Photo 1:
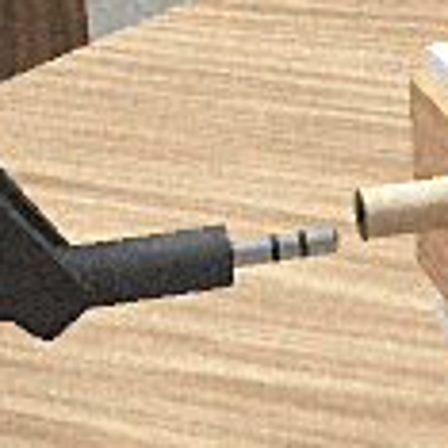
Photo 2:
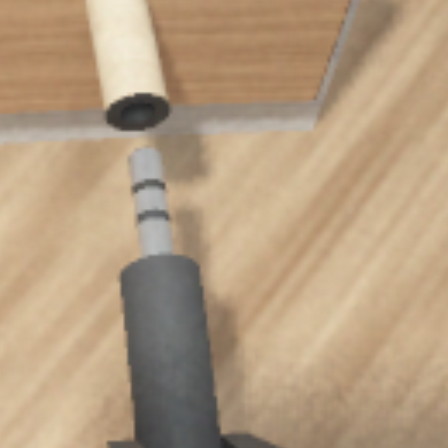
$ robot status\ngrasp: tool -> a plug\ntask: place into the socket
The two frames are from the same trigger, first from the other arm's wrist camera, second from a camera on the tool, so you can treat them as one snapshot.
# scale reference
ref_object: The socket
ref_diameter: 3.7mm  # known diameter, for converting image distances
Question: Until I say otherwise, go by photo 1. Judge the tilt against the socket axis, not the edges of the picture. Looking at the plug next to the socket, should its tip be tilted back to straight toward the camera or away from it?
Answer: Its tip should be tilted back away from the camera.
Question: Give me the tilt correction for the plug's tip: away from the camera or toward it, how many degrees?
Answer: Away from the camera, 2°
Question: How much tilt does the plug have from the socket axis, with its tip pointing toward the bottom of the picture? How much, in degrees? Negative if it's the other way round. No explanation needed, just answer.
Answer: 0
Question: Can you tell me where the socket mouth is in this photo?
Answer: (361, 215)
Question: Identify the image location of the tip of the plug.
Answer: (337, 239)
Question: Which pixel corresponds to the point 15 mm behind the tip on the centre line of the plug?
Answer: (219, 256)
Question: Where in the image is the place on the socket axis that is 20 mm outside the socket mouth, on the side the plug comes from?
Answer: (205, 239)
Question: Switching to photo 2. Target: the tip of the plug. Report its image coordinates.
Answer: (144, 153)
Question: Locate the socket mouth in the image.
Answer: (137, 112)
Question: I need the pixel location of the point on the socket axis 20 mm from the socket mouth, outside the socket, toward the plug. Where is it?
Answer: (168, 284)
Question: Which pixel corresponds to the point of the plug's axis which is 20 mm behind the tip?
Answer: (166, 328)
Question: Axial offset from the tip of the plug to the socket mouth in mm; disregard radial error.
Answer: 3.4 mm
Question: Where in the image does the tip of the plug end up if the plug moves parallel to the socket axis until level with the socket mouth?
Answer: (139, 126)
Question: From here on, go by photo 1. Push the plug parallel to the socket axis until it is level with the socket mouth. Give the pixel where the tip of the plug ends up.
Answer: (363, 234)
